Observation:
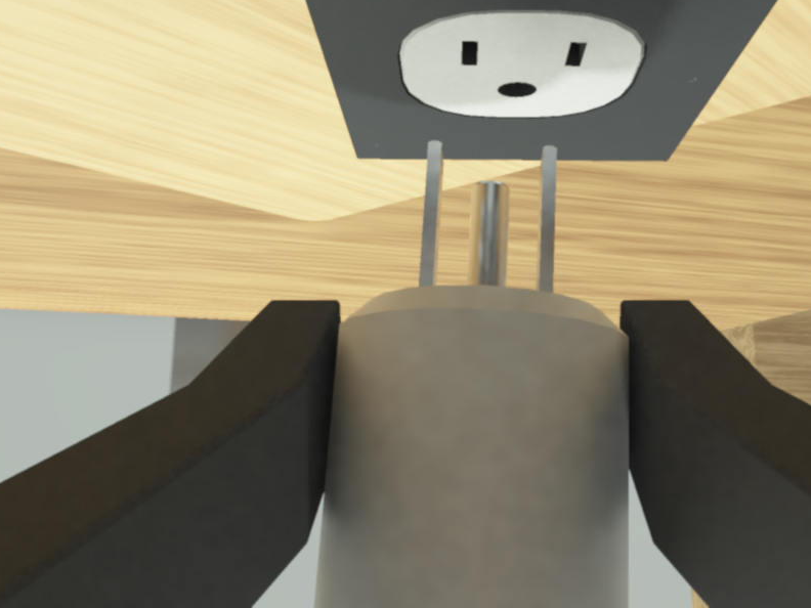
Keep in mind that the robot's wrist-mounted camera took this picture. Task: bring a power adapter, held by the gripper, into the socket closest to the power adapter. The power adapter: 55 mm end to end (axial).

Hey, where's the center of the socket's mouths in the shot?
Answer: (519, 71)
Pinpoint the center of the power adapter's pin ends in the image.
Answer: (491, 168)
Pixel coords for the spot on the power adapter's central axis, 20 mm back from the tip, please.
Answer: (483, 334)
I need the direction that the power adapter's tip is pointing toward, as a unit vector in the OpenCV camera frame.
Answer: [0.05, -0.96, 0.28]
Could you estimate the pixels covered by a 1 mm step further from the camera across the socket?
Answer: 3.3
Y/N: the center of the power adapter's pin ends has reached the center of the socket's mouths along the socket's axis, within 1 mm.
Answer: no
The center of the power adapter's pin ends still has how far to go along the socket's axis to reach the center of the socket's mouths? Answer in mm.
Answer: 13.6 mm
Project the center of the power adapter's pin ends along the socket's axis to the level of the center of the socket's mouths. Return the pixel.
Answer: (491, 62)
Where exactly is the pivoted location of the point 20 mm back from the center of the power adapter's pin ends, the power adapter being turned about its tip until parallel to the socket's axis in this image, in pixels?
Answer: (492, 336)
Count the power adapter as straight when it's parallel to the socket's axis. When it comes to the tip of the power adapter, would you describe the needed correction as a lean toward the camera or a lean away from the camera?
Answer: Toward
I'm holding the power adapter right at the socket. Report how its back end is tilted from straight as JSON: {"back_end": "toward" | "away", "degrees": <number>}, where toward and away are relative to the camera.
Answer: {"back_end": "toward", "degrees": 3}
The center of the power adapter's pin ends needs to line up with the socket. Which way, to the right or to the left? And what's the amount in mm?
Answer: 3.5 mm right
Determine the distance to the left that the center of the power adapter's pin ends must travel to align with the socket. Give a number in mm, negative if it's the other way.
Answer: -3.5
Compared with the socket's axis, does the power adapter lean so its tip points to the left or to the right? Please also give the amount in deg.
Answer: 3° right
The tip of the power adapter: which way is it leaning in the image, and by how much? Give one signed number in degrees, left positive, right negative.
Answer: -3°
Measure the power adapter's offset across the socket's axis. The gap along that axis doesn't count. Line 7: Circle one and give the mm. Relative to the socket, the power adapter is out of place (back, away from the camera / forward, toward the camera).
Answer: Forward, toward the camera, 2.9 mm
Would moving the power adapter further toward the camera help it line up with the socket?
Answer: No
